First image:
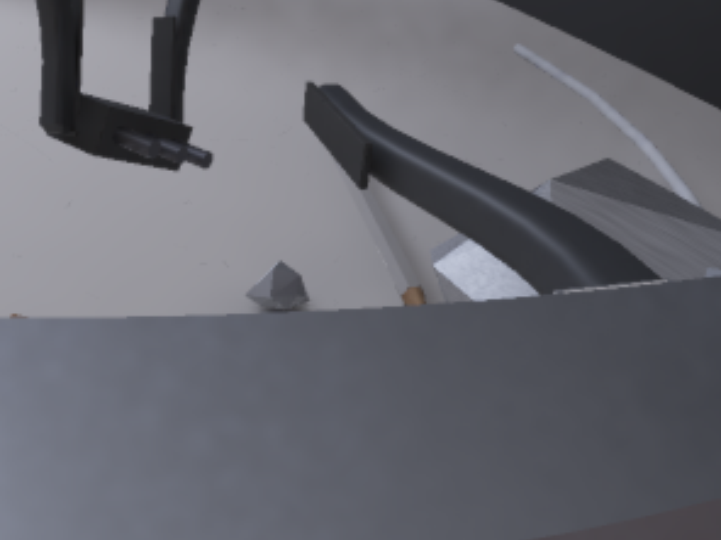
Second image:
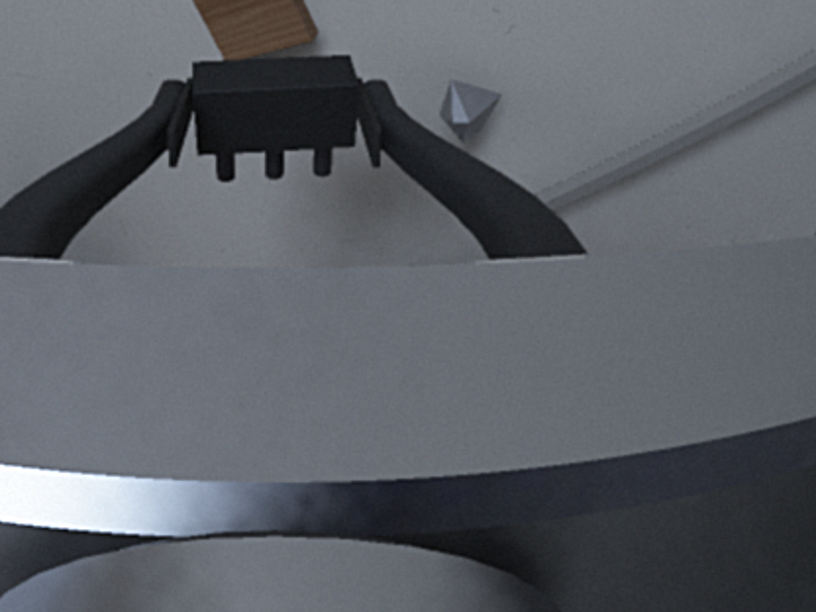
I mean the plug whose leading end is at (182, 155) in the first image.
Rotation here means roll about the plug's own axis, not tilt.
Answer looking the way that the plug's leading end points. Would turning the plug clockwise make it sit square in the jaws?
yes
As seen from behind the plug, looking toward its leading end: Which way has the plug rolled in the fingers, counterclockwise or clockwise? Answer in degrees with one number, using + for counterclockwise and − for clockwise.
5
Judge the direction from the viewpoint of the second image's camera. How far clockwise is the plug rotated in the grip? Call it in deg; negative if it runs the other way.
-5
